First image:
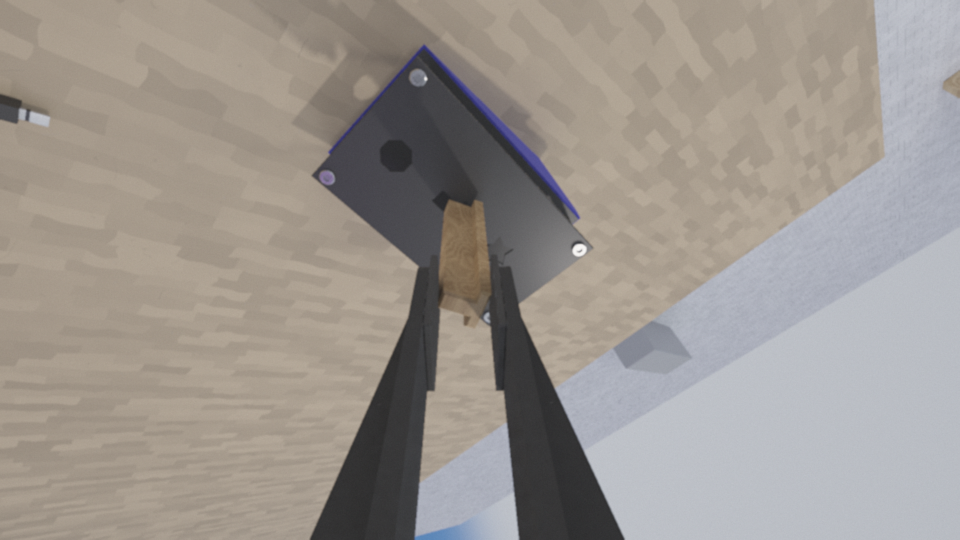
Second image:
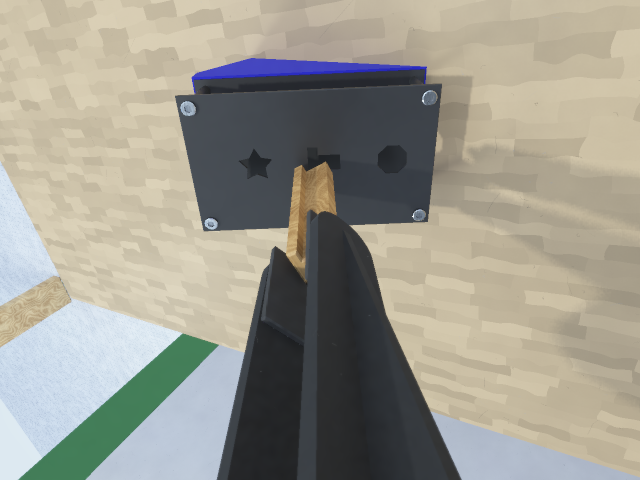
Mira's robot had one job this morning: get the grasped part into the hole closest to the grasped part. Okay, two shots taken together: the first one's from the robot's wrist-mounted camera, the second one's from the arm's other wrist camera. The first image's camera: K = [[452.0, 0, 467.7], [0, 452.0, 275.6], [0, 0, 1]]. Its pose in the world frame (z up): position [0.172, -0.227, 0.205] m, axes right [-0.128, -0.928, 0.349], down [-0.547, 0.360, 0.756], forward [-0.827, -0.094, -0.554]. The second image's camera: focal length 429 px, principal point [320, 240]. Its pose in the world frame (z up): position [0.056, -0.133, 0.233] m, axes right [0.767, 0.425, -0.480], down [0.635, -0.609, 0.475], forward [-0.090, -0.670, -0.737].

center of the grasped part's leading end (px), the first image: [461, 210]
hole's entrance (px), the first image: [449, 206]
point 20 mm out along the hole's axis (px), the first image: [448, 224]
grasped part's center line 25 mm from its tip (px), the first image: [461, 234]
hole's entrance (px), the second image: [324, 162]
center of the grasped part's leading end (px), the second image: [315, 173]
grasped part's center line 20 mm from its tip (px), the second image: [315, 191]
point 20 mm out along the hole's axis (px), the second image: [324, 178]
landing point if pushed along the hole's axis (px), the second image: [315, 170]
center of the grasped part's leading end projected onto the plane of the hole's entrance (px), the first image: [461, 207]
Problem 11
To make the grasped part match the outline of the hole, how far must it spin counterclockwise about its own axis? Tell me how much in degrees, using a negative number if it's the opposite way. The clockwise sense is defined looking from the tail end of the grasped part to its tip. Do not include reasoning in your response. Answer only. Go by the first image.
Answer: -25
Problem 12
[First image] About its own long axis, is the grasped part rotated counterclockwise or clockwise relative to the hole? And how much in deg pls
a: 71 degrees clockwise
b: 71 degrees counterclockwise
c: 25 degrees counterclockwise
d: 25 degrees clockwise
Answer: c
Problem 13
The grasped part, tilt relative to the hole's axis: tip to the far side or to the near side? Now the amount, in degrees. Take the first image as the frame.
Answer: 0 degrees
